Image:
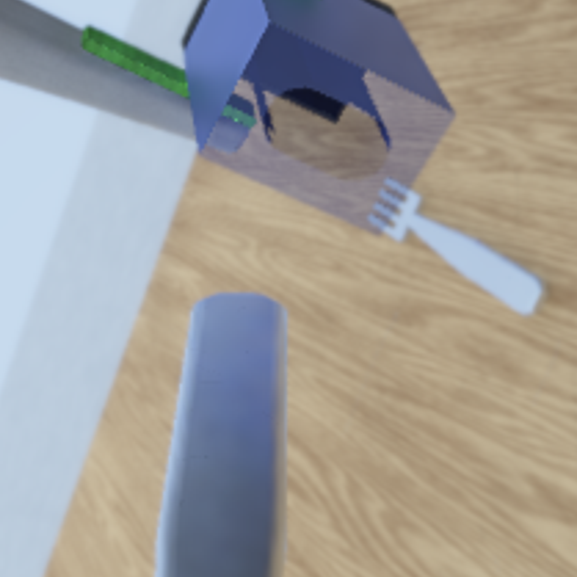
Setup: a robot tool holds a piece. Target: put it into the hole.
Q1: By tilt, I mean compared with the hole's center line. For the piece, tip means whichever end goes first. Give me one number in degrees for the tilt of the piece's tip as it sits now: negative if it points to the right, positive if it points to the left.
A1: -5.4°
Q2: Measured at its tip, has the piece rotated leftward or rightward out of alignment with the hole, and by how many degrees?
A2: Rightward, 5.4°
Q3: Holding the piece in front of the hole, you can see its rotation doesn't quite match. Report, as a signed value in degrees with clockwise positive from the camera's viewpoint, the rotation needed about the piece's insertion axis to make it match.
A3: +26.0 degrees
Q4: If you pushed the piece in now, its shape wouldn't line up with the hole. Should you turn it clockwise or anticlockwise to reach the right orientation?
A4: Turn it clockwise.
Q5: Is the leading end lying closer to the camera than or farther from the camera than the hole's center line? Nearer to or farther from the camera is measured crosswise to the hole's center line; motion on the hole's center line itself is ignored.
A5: farther
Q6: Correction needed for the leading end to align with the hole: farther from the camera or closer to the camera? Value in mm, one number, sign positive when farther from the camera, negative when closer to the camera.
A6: -19.4
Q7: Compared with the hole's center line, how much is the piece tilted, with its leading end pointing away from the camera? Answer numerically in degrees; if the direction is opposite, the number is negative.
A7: 7.5
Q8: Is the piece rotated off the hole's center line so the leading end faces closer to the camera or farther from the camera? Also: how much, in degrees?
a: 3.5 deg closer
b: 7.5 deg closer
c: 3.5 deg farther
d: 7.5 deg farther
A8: d
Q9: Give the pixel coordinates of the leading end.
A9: (240, 302)
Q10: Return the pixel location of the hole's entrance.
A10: (327, 135)
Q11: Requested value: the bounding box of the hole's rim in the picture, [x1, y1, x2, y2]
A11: [264, 87, 390, 181]
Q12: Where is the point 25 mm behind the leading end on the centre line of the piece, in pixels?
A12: (233, 393)
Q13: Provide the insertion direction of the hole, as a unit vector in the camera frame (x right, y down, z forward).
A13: [-0.10, -0.59, 0.80]
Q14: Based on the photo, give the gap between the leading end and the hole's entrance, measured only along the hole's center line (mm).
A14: 0.7
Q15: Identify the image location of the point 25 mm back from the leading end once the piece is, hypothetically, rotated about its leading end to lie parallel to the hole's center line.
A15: (259, 411)
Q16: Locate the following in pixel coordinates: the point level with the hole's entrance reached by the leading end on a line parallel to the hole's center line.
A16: (239, 299)
